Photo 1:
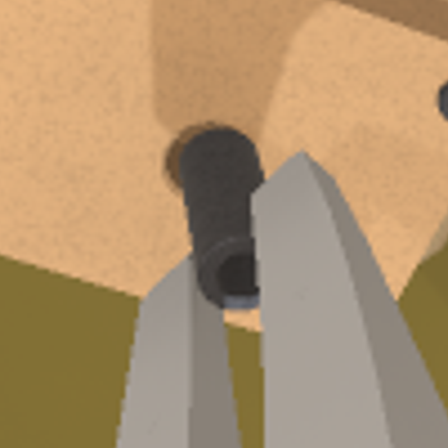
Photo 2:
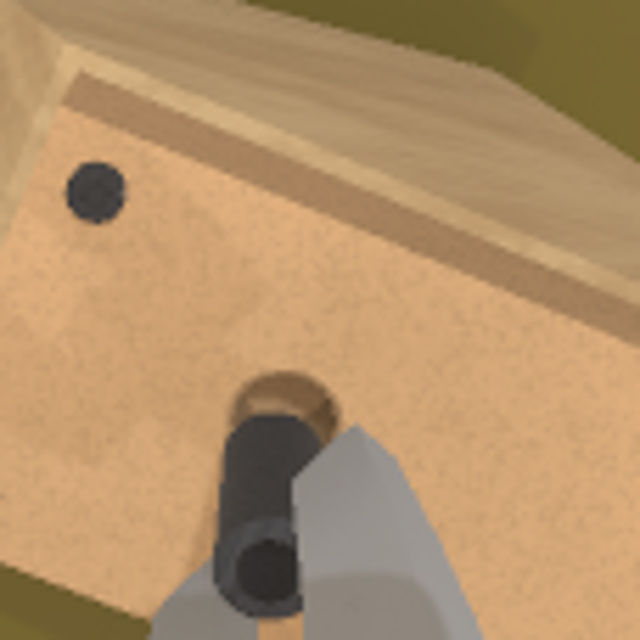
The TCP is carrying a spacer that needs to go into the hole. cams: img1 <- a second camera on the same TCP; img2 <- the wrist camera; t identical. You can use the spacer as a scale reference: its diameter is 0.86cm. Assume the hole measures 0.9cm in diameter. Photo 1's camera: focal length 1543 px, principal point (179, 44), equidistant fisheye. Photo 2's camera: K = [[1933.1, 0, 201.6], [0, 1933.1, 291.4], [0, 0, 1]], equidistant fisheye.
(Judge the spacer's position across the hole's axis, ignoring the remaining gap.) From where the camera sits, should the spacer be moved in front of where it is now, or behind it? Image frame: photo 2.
in front

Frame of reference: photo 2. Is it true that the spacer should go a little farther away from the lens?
No

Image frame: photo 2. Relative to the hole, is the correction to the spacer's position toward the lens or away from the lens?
Toward the lens

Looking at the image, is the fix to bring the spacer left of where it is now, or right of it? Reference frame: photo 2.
The fix is to bring it right.
